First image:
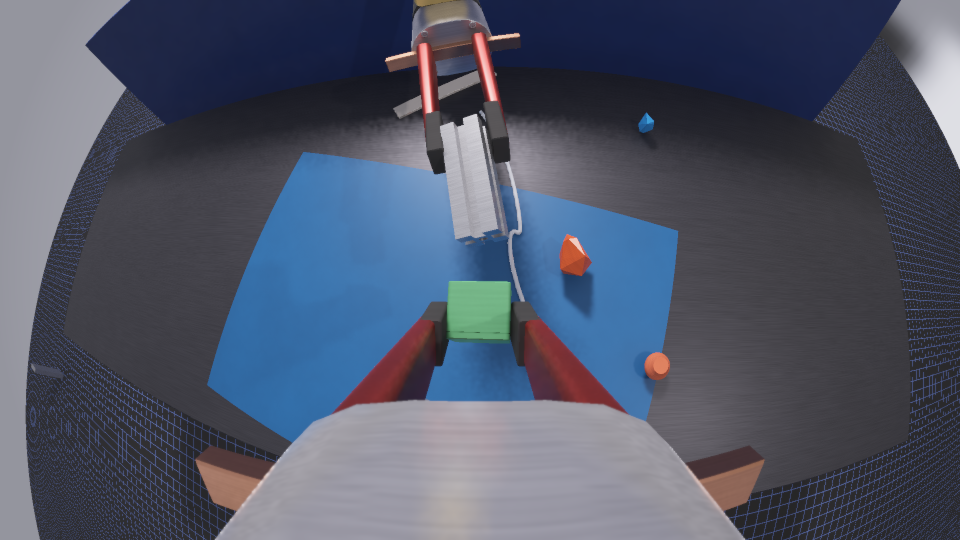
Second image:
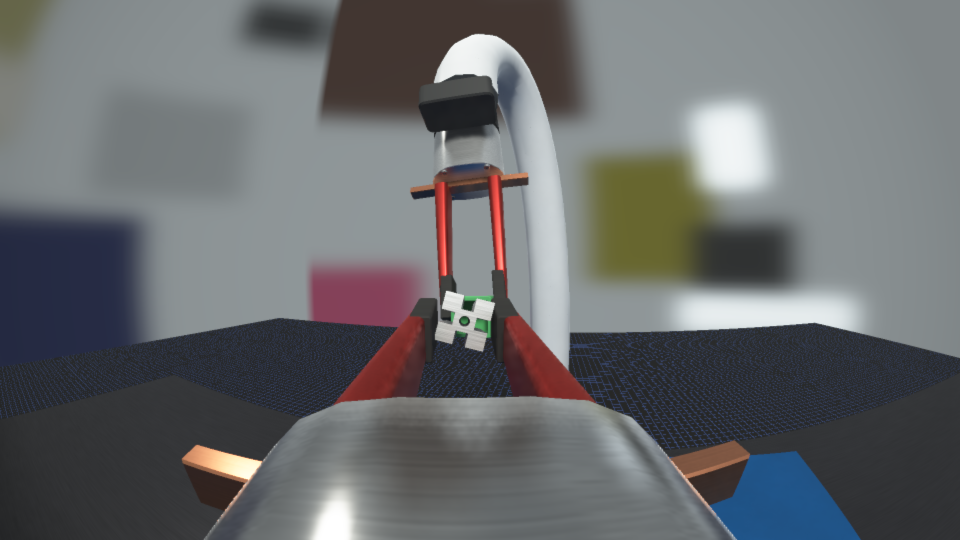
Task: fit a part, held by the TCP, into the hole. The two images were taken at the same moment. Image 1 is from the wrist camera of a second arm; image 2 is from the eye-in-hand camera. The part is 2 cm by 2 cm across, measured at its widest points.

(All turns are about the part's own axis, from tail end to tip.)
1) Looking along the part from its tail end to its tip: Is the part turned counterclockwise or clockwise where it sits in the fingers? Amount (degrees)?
clockwise, 14°
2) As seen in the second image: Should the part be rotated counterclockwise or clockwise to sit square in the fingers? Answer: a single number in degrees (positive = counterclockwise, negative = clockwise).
14
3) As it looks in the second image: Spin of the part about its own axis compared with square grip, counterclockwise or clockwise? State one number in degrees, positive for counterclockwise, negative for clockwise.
-14
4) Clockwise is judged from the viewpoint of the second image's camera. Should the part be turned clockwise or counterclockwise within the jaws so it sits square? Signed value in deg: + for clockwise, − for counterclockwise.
-14
